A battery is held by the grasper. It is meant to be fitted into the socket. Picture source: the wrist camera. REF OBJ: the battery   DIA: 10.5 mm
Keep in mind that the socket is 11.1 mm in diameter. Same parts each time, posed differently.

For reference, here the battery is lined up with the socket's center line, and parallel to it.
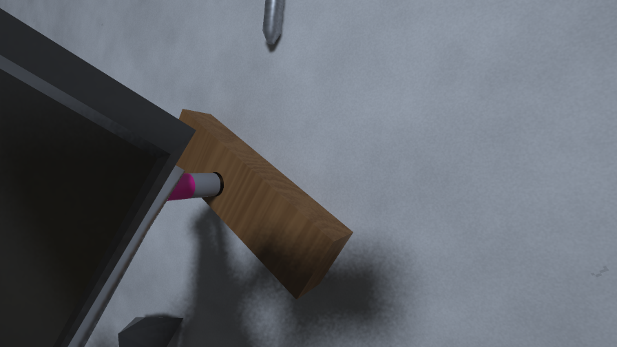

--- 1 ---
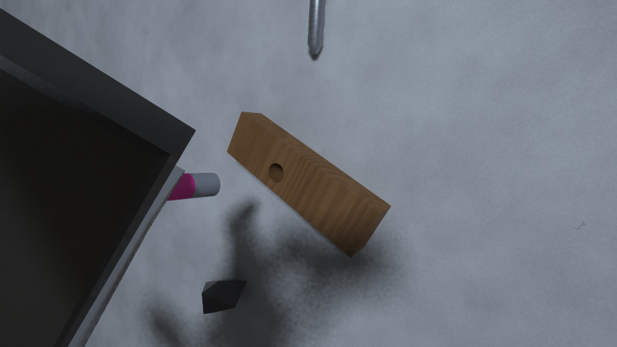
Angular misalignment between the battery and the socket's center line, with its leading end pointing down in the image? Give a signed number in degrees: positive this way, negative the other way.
5

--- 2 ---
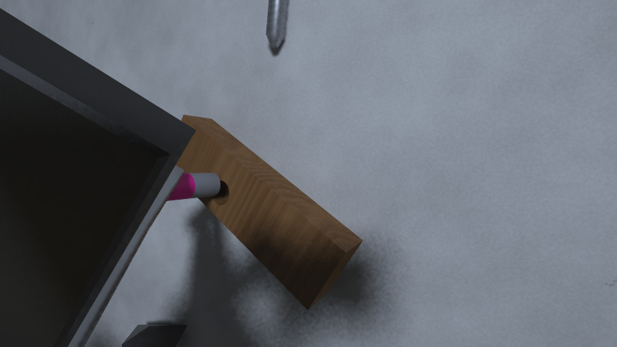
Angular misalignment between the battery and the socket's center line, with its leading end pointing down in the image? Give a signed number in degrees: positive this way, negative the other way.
2

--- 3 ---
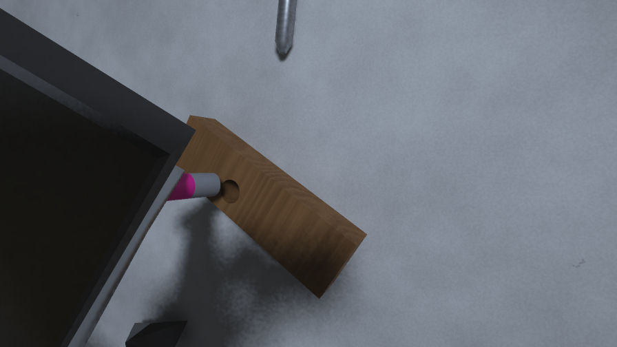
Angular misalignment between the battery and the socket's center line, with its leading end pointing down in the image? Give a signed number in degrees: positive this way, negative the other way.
3

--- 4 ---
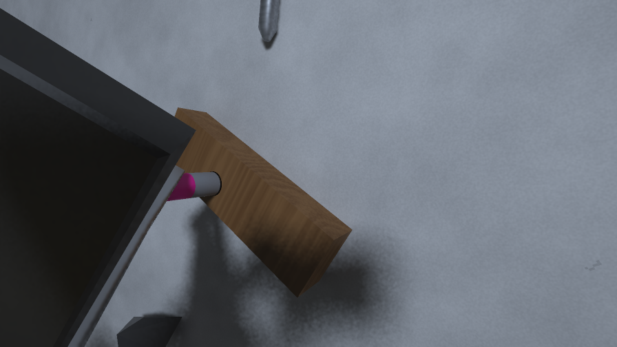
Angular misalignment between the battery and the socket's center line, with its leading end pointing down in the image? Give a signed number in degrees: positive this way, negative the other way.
0

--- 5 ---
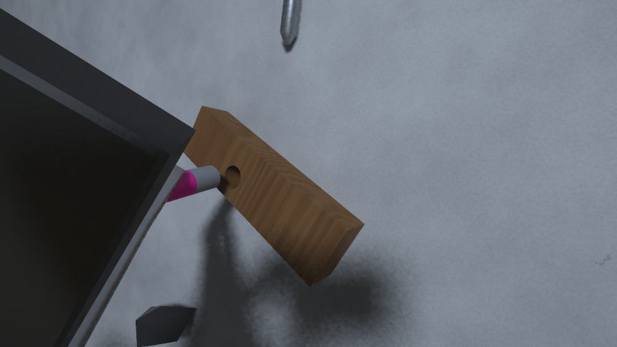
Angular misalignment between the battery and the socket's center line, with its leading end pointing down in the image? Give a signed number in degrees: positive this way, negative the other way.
-11

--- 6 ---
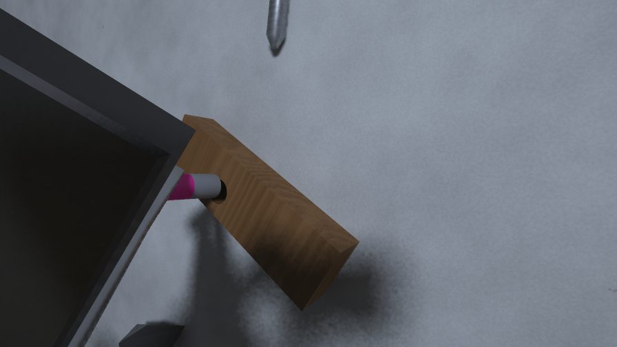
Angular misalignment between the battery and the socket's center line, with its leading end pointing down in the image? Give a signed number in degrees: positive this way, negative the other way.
2

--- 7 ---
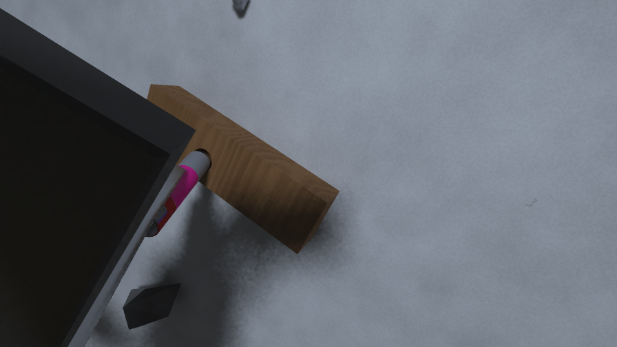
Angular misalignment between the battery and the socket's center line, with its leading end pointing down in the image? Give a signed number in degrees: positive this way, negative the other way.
-21
